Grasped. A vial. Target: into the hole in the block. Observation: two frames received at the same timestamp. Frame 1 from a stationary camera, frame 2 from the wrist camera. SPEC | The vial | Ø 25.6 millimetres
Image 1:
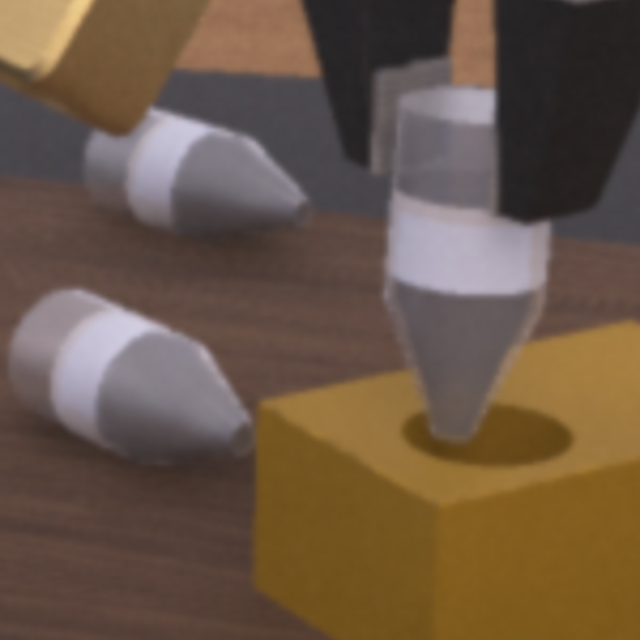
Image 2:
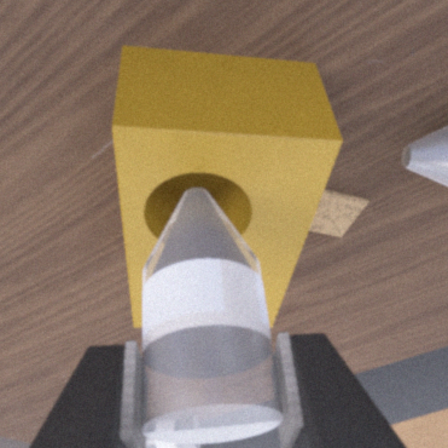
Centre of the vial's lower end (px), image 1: [452, 435]
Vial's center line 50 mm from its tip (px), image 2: [211, 392]
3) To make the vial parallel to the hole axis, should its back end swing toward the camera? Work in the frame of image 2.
Yes
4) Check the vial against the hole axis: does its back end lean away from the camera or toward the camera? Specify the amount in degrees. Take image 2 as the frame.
Away, 4°
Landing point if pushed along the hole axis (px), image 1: [451, 445]
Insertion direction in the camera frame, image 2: [-0.08, -0.82, 0.57]
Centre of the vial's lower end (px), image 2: [196, 196]
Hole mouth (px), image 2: [198, 216]
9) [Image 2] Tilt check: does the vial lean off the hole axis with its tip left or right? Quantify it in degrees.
Left, 1°
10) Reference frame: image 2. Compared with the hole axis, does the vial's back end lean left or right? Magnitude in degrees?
Right, 1°
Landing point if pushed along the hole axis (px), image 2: [196, 192]
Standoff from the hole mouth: 1.8 mm
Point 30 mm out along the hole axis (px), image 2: [203, 310]
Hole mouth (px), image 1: [487, 434]
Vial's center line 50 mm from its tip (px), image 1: [476, 143]
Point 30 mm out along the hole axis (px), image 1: [494, 265]
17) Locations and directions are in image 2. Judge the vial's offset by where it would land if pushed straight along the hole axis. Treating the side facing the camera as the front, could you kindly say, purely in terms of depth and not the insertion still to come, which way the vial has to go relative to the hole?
Toward the back
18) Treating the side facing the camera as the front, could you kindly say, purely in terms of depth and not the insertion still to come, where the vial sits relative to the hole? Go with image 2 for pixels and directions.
In front of it
